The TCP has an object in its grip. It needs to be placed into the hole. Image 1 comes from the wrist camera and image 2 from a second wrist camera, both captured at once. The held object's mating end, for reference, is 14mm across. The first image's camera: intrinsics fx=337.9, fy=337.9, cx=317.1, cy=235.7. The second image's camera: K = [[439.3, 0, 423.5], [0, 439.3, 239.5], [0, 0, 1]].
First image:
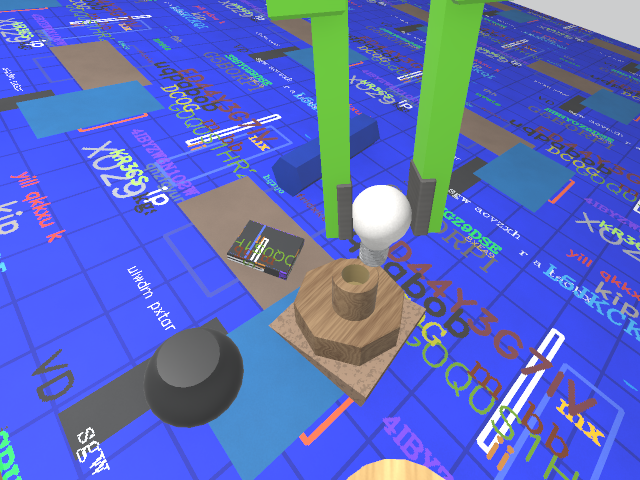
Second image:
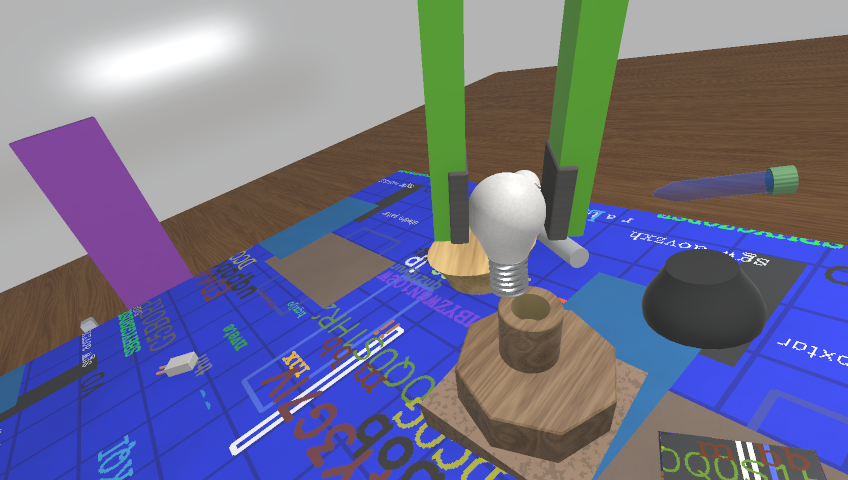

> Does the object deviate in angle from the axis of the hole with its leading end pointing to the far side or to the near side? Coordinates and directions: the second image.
near side
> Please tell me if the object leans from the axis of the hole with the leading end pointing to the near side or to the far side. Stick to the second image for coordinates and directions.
near side
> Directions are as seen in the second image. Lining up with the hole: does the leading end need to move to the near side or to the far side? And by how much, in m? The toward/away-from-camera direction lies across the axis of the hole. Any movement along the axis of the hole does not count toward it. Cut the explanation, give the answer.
far side, 0.0025 m
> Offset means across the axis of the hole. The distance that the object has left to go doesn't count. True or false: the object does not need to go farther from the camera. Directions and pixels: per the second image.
False
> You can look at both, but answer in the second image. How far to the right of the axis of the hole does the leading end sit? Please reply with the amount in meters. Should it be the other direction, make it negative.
-0.0078
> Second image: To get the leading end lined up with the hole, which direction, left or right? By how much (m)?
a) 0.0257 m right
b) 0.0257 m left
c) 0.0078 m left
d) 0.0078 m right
d
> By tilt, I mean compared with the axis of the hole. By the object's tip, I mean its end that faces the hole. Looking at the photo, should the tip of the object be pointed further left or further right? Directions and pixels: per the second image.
It should be pointed further left.
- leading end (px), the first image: (372, 256)
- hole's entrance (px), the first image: (355, 274)
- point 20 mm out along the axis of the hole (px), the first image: (357, 245)
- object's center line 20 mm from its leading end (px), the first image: (377, 230)
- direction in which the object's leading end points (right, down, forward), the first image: [0.01, 0.63, 0.77]
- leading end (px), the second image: (509, 288)
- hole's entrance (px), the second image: (530, 307)
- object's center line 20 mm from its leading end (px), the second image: (506, 238)
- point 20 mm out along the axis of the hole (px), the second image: (531, 266)
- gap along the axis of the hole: 0.0115 m
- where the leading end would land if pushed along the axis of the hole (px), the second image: (509, 310)
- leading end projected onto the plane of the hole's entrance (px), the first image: (370, 272)
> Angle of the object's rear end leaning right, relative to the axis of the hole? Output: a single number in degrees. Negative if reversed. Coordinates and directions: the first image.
2
